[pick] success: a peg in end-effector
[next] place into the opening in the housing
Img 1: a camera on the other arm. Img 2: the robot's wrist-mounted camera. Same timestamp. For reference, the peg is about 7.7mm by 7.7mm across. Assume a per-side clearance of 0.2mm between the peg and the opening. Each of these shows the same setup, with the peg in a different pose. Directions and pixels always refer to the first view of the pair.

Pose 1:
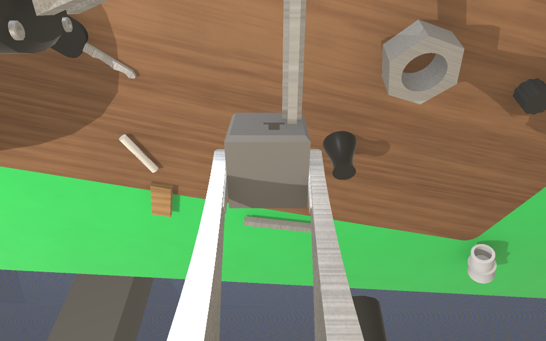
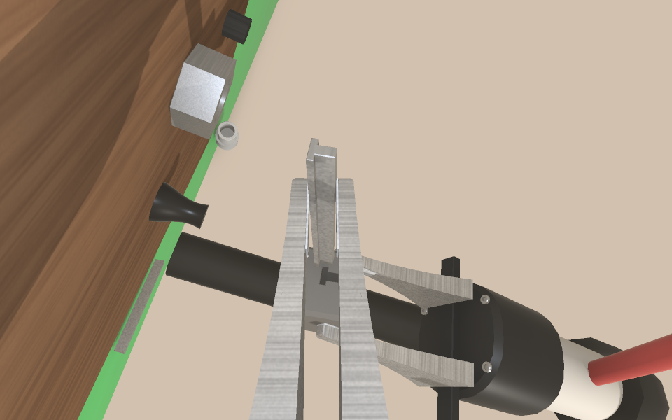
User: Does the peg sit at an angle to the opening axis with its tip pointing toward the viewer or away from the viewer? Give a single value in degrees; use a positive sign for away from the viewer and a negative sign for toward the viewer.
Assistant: -3

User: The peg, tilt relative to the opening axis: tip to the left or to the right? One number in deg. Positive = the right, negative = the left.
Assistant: 0
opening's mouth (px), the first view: (274, 125)
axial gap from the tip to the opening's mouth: 0.000 m

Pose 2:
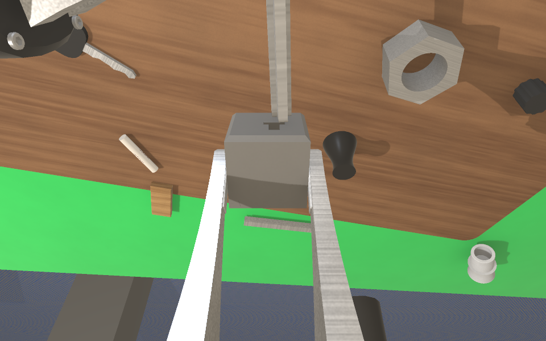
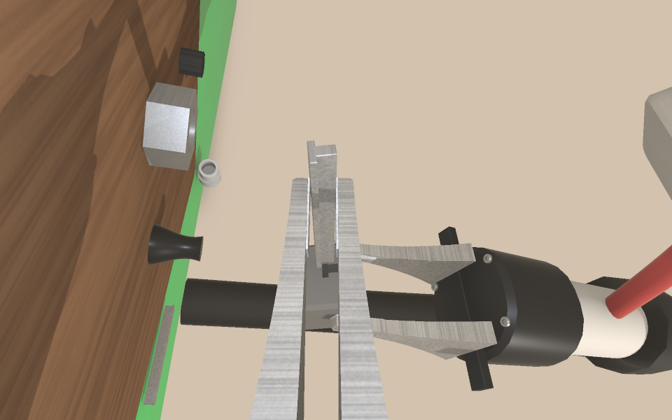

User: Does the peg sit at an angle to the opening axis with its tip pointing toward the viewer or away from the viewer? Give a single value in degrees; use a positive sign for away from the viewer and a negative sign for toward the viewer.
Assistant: 4

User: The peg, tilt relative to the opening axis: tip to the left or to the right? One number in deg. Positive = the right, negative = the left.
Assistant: 2
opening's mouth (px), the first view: (274, 125)
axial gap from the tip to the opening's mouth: 0.002 m

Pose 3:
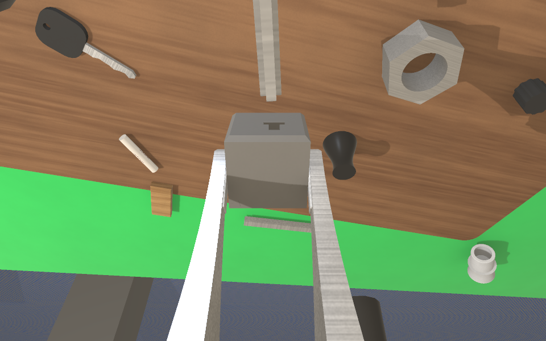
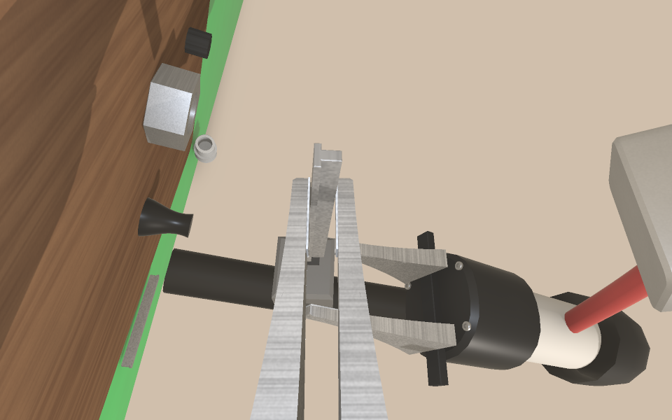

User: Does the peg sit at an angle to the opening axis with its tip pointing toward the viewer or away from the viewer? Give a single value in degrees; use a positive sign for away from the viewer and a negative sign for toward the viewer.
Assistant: 4

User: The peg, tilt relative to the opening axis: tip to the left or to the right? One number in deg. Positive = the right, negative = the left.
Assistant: 3
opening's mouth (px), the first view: (274, 125)
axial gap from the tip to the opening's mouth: 0.012 m
